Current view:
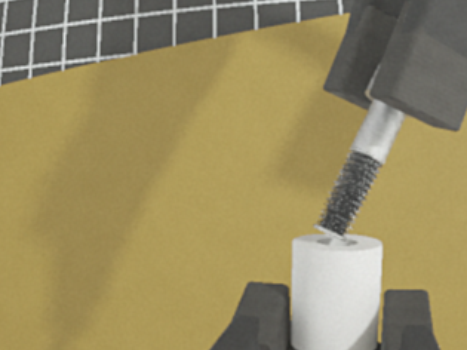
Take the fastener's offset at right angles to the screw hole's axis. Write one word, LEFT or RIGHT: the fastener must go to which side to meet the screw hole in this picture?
RIGHT

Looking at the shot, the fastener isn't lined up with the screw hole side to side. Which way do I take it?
Right

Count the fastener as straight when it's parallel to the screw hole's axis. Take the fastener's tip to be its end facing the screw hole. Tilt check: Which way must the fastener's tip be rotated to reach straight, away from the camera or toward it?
The tip must be rotated 12.0° away from the camera.

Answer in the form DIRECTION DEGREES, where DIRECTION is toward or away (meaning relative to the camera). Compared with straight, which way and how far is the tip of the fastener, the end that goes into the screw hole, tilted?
toward 12.0

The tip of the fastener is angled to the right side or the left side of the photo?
It is angled to the left side.

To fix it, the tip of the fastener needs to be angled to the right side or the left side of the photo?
It needs to be angled to the right side.

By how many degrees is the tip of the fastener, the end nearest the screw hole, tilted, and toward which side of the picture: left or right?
24.1° to the left
